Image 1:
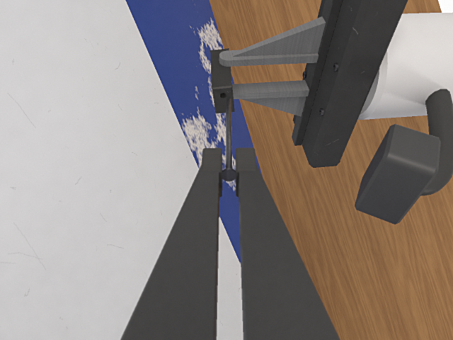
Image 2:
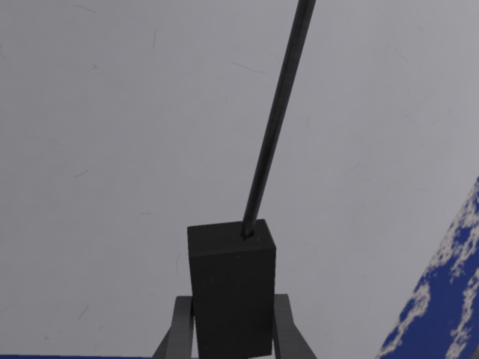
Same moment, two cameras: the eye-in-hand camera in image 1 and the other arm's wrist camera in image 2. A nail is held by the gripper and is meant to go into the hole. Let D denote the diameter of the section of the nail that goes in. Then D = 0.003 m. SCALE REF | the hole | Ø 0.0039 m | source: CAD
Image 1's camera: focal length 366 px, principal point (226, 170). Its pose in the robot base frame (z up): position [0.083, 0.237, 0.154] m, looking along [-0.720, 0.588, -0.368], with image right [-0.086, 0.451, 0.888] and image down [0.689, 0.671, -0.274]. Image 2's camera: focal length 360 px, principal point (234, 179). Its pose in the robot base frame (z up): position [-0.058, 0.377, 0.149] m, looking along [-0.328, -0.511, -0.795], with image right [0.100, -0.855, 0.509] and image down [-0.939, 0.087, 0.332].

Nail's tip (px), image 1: (228, 96)
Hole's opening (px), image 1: (223, 95)
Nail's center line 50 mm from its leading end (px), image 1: (228, 145)
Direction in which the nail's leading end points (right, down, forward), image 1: [0.00, -0.61, 0.79]
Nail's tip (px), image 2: (244, 240)
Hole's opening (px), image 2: (246, 233)
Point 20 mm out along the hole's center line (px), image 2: (246, 156)
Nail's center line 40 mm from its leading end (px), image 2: (290, 63)
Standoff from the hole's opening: 0.2 mm
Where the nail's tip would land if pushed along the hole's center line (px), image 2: (244, 241)
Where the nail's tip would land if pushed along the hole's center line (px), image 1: (228, 96)

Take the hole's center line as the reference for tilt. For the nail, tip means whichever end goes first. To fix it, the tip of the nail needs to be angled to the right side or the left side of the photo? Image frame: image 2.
It needs to be angled to the right side.

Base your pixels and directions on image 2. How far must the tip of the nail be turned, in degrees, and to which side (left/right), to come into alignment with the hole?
13 degrees, right

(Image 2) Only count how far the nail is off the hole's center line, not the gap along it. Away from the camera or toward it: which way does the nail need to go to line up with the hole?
away

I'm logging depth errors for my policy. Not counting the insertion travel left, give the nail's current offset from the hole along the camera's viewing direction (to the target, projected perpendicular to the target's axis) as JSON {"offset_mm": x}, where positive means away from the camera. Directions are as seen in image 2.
{"offset_mm": -3.1}

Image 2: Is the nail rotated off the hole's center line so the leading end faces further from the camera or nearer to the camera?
Nearer

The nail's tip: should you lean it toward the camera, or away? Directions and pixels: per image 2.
away

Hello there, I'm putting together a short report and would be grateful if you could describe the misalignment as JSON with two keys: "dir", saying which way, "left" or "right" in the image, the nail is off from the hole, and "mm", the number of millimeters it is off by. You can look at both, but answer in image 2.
{"dir": "left", "mm": 0.6}

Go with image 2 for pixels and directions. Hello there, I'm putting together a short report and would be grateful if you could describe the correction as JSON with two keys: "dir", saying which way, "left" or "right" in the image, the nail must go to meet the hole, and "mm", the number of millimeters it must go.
{"dir": "right", "mm": 0.6}
